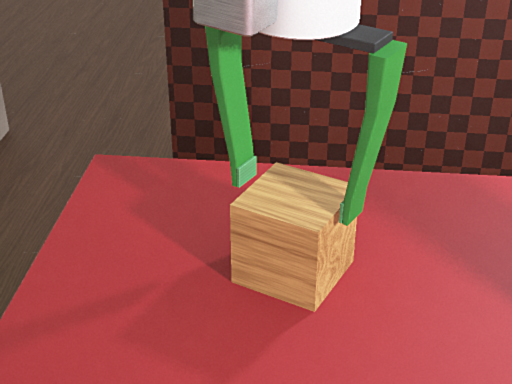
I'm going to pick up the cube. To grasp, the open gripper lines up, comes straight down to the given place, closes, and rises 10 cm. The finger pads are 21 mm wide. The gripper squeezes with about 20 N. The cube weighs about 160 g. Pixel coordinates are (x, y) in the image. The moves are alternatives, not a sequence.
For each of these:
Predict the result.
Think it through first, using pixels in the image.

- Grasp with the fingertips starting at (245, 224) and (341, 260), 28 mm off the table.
Way in: clear.
The fingers overlap it by 37 mm from their tips.
Width at the pads: 66 mm
Once gripped, the pads press on it head-on.
Weight: about 160 g
Center of mass: (294, 234), 3 mm horizontally from the middle of where it's gripped
The pads can hold that.
Answer: It's held firmly, and lifts cleanly.

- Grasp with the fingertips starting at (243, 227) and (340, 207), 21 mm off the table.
Way in: clear.
The fingers overlap it by 44 mm from their tips.
They meet a corner or a slope.
That's too steep for friction to hold.
Answer: It slips out as the fingers close.

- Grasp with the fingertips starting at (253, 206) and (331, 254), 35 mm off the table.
Way in: a finger hits the cube at (330, 218).
Answer: A finger hits the cube on the way in.

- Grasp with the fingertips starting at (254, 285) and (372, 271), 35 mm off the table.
Way in: clear.
The fingers overlap it by 30 mm from their tips.
They meet a corner or a slope.
That's too steep for friction to hold.
Answer: It slips out as the fingers close.

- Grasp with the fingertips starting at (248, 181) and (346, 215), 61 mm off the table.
Way in: clear.
The fingers overlap it by 4 mm from their tips.
Width at the pads: 66 mm
Once gripped, the pads press on it head-on.
Weight: about 160 g
Center of mass: (294, 234), 2 mm horizontally from the middle of where it's gripped
The pads can hold that.
Answer: It's held firmly, and lifts cleanly.

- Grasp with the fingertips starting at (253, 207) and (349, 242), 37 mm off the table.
Way in: clear.
The fingers overlap it by 28 mm from their tips.
Width at the pads: 66 mm
Once gripped, the pads press on it head-on.
Weight: about 160 g
Center of mass: (294, 234), 7 mm horizontally from the middle of where it's gripped
The pads can hold that.
Answer: It's held firmly, and lifts cleanly.
